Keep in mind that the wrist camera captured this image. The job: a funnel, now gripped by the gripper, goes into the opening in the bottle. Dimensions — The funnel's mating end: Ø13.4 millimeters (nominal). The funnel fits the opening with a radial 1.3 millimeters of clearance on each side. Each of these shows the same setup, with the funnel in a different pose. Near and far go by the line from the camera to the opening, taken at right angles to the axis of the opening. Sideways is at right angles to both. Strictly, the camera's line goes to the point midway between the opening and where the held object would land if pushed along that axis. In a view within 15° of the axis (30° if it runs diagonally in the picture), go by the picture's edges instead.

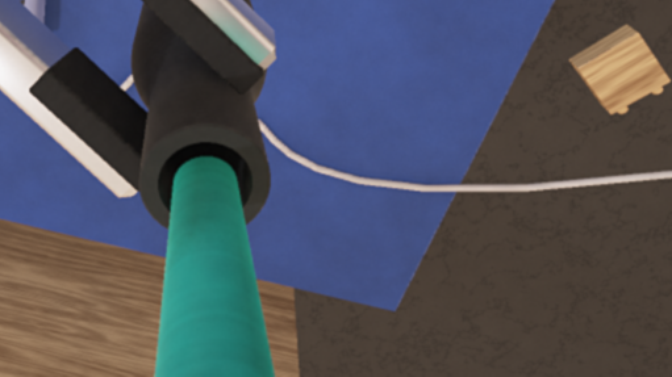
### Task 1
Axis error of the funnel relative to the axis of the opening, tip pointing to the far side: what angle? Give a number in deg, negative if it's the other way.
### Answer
0

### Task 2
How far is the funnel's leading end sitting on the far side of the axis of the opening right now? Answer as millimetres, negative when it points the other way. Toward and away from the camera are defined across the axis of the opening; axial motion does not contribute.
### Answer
0

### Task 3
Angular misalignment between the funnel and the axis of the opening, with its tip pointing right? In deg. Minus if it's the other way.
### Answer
0

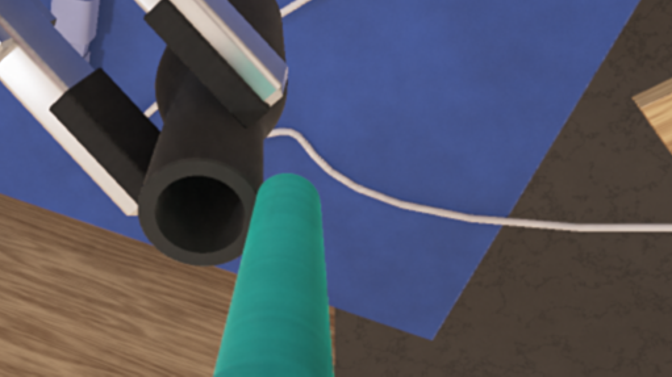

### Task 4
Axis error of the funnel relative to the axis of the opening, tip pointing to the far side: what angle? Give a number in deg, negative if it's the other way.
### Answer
4

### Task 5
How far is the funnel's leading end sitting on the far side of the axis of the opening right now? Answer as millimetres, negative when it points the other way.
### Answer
-5

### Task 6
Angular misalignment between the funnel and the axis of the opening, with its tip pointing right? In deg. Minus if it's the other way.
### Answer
5

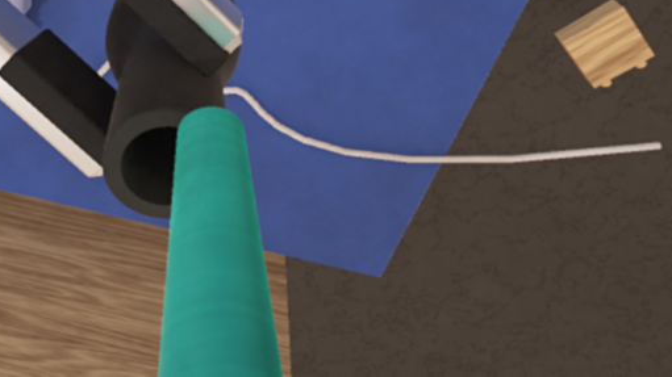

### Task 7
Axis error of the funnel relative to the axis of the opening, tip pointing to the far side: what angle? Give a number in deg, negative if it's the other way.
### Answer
-10

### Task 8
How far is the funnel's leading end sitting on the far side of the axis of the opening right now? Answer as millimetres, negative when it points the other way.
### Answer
-9

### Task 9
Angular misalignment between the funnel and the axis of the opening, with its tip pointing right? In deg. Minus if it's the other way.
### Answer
1

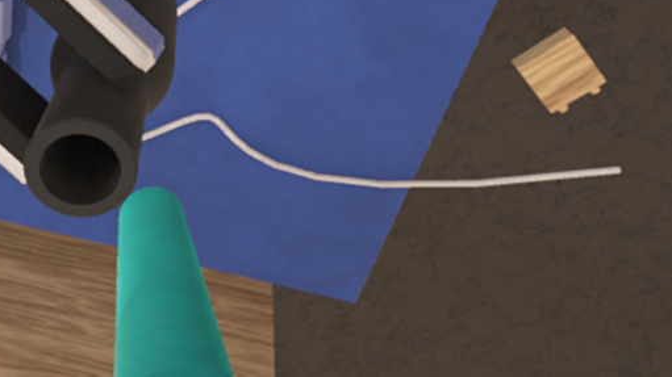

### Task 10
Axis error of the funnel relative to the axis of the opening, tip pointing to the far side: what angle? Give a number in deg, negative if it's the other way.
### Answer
8

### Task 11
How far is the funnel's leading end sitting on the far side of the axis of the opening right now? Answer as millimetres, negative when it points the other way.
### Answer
-5

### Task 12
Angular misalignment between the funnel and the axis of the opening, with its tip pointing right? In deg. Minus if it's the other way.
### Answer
-6

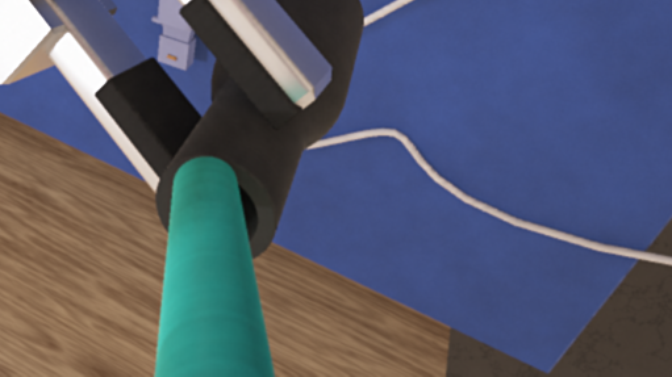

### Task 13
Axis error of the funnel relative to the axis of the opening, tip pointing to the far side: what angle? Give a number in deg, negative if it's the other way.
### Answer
9

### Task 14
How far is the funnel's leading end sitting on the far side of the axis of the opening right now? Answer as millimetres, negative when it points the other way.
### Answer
-6

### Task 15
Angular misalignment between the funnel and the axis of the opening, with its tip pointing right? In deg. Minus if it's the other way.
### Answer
-17

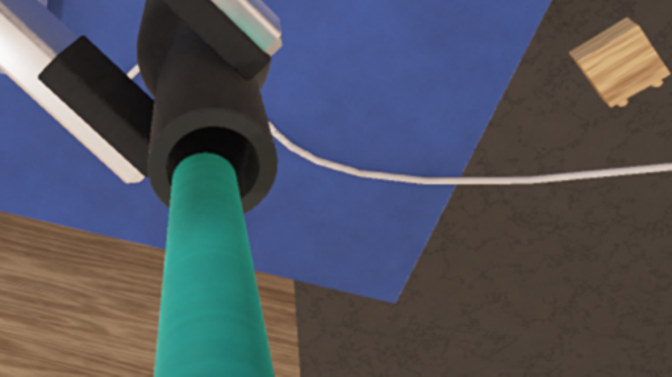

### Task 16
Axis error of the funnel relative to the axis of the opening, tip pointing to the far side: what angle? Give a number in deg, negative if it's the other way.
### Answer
0

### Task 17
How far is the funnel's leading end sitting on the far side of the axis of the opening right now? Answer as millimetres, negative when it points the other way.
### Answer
1

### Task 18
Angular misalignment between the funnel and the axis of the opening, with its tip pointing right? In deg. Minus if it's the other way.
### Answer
0

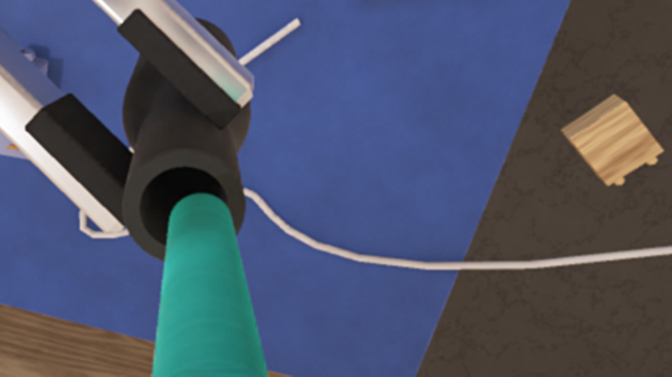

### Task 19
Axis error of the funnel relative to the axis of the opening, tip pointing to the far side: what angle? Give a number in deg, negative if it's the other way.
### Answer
0

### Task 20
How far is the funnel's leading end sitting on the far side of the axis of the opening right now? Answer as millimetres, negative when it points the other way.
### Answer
0

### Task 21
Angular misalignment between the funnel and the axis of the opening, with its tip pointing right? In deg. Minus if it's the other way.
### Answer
-1

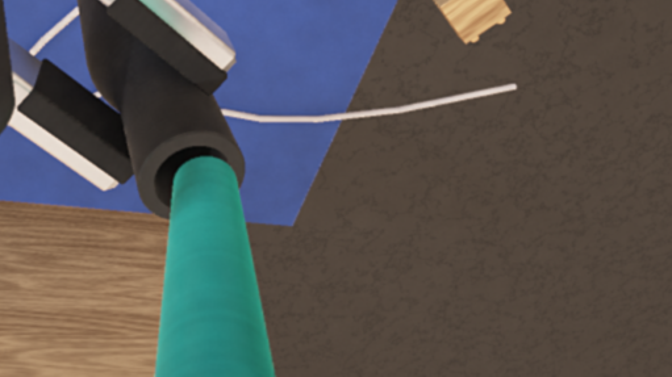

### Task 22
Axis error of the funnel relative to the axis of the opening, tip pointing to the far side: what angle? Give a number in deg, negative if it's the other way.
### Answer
10

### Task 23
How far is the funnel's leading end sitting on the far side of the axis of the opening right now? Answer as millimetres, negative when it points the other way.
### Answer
-12

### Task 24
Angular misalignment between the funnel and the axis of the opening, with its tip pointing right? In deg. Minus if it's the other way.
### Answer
10
